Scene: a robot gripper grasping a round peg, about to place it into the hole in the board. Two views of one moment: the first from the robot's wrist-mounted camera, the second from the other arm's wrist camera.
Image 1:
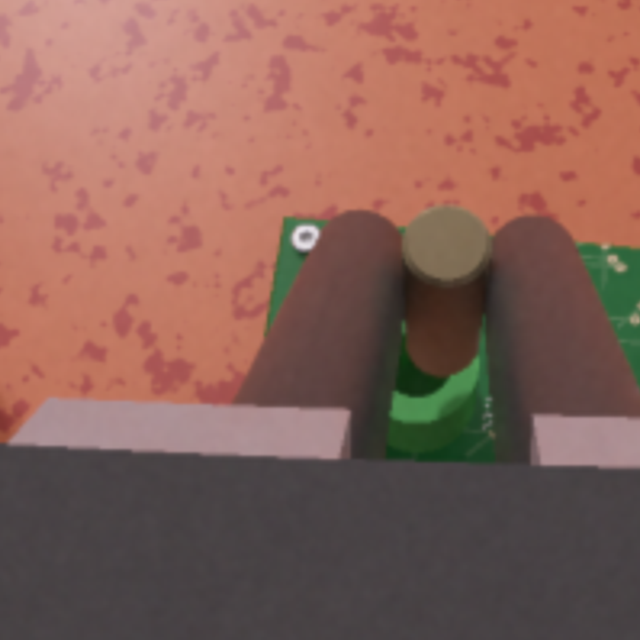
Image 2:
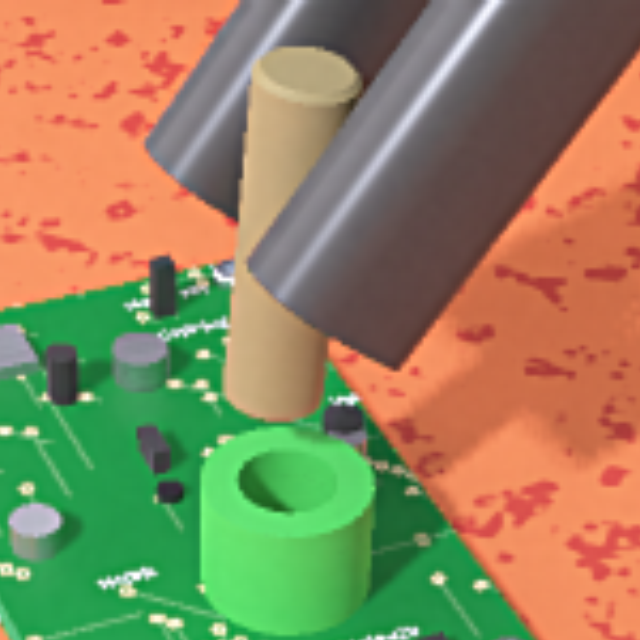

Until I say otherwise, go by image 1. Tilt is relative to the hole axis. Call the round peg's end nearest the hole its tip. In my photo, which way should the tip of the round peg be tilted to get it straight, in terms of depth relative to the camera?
Toward the camera

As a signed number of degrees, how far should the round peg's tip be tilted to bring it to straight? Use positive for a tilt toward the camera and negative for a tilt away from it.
+5°

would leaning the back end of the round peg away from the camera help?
yes

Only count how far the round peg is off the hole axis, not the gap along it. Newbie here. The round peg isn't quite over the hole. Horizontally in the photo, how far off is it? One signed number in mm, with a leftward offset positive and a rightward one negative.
-4.3 mm
